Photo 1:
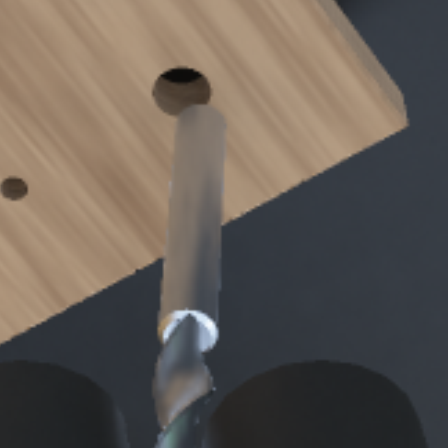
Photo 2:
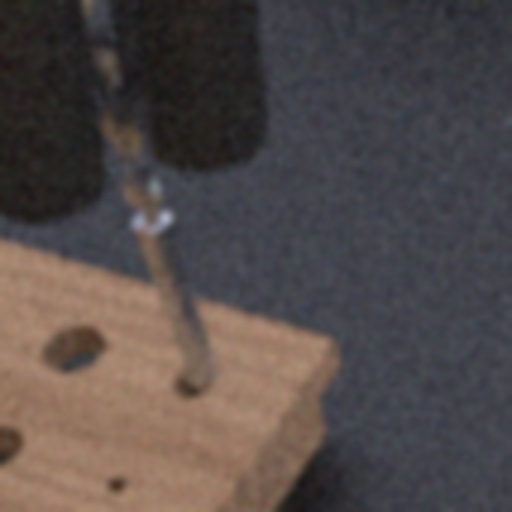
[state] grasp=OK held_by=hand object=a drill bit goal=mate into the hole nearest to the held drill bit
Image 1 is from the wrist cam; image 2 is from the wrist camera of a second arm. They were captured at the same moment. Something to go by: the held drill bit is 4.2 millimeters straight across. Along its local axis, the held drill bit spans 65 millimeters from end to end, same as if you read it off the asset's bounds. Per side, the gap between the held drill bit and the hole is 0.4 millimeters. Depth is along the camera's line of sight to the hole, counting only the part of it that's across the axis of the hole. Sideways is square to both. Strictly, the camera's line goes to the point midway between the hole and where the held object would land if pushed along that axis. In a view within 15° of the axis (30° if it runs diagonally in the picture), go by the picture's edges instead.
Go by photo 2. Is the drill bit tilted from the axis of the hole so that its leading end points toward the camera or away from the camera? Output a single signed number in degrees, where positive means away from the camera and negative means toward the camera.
+1

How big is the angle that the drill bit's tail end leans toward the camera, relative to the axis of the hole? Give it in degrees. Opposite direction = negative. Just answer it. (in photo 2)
+1

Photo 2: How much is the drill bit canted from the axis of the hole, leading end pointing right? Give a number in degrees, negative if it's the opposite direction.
+2

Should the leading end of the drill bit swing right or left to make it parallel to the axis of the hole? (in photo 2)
left

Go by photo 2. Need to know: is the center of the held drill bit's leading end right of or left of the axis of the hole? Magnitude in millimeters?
right, 1.9 mm

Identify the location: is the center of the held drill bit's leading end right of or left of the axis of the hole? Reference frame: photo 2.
right

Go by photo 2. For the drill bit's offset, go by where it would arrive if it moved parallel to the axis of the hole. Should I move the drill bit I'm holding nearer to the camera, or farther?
I should move it farther.

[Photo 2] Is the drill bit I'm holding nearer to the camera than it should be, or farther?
It's nearer than it should be.
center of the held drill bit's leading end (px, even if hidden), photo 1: (201, 122)
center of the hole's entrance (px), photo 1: (181, 92)
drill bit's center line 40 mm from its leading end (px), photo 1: (180, 438)
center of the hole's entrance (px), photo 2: (190, 384)
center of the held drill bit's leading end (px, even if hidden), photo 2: (204, 376)
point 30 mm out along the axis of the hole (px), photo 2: (144, 216)
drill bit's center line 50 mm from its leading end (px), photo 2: (106, 84)
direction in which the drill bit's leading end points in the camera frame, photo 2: [0.06, 0.69, 0.72]
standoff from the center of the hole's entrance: 2.2 mm
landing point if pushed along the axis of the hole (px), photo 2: (207, 387)
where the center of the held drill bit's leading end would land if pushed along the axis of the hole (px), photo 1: (200, 109)

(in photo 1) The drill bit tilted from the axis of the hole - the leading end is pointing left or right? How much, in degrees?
right, 3°

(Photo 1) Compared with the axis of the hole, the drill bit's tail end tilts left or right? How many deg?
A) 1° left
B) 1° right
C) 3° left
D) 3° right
C
